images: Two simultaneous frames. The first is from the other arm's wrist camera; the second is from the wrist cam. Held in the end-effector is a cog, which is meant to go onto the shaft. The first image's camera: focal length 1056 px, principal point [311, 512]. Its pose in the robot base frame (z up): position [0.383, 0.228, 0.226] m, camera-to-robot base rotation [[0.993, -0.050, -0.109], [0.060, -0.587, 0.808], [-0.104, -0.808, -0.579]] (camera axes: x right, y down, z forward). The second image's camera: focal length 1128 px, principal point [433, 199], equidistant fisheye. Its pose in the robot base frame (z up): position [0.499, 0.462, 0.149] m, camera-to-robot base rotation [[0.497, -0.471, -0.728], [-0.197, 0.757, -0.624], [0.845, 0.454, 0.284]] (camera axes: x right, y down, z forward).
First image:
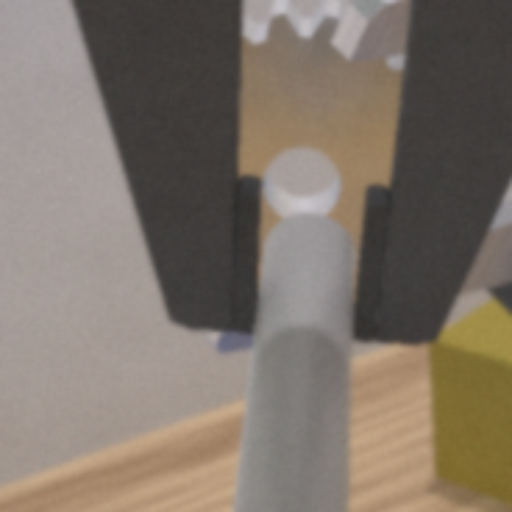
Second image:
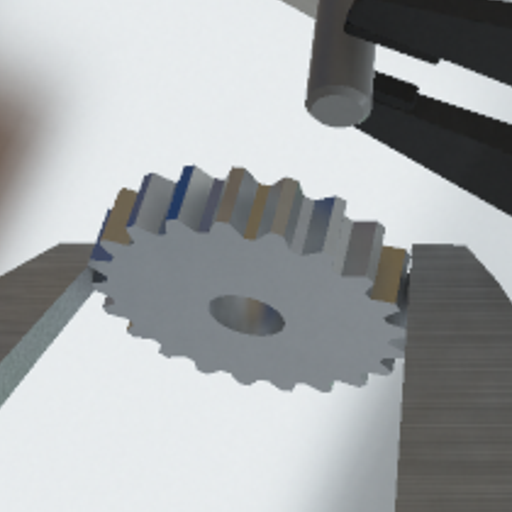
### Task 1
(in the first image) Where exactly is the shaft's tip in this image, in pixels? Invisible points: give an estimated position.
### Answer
[309, 247]
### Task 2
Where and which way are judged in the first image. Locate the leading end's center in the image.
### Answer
[301, 185]
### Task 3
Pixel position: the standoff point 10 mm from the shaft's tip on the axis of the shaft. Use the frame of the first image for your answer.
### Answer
[312, 201]
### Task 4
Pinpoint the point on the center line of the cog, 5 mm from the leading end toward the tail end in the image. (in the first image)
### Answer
[302, 171]
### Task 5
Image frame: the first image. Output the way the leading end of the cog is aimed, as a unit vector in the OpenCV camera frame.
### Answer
[-0.02, 0.65, -0.76]
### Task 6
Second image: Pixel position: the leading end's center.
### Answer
[260, 264]
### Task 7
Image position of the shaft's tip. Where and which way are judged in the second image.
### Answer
[337, 111]
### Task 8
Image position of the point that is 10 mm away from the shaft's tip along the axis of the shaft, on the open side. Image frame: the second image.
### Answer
[332, 164]
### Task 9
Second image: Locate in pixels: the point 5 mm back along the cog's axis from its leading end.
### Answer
[251, 294]
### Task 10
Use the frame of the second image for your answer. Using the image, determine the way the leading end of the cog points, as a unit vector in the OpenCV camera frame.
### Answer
[0.15, -0.80, 0.58]
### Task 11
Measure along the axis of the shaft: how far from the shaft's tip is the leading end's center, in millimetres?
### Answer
28.7 mm
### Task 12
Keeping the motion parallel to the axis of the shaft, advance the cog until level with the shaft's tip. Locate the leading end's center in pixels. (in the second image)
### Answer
[280, 105]
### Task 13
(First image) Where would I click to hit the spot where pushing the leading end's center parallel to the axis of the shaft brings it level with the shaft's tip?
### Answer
[291, 307]
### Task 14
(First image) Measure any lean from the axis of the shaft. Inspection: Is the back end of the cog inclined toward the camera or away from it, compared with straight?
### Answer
The back end is inclined 7° away from the camera.
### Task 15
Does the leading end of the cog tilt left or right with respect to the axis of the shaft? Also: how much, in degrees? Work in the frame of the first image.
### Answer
Right, 1 deg
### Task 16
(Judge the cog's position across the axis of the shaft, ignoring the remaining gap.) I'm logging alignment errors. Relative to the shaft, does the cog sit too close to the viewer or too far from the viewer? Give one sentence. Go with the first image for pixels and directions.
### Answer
It sits too far from the viewer.
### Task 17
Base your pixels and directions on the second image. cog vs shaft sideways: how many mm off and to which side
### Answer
8.9 mm, left
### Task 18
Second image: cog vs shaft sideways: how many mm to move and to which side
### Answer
8.9 mm, right
